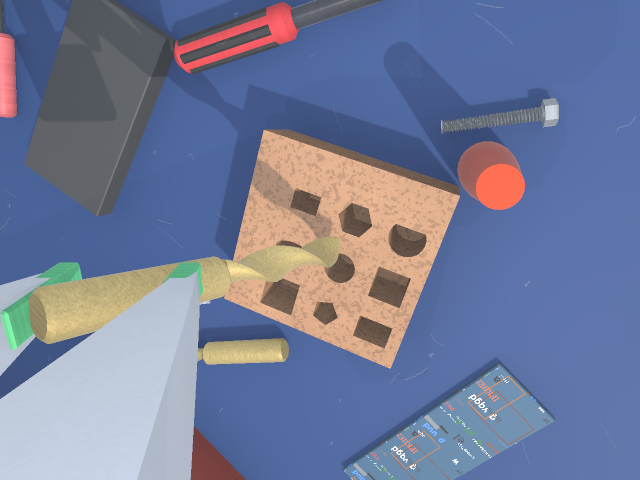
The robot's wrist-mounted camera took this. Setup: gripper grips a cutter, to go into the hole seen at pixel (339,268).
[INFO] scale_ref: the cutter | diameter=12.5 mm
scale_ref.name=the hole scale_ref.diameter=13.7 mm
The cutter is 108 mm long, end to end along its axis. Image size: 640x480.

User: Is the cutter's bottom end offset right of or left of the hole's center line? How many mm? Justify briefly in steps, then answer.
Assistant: Leading end at (333, 250), hole at (339, 268)
Gap along the axis ≈ 7.8 mm
Pushed straight in, it lands at (338, 245)
Its miss has a component of 1.3 px left
Scale that way ≈ 2.24 px/mm
Offset = 1.3 / 2.24 = 0.6 mm
=> Left, 0.6 mm

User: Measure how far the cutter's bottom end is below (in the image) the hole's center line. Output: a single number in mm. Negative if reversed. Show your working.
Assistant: Leading end at (333, 250), hole at (339, 268)
Gap along the axis ≈ 7.8 mm
Pushed straight in, it lands at (338, 245)
Its miss has a component of 22.2 px up in the image
Scale that way ≈ 2.2 px/mm
Offset = 22.2 / 2.2 = 10.1 mm
=> -10.1

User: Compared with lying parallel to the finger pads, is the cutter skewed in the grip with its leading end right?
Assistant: Yes

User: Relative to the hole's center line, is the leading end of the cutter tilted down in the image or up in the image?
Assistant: Down

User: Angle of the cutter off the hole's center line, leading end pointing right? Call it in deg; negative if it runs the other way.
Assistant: 21
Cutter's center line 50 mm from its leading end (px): (243, 271)
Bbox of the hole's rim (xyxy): [324, 253, 354, 282]
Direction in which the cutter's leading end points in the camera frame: [0.59, -0.11, 0.80]
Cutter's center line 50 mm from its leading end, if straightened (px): (291, 294)
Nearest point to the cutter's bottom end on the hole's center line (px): (335, 273)
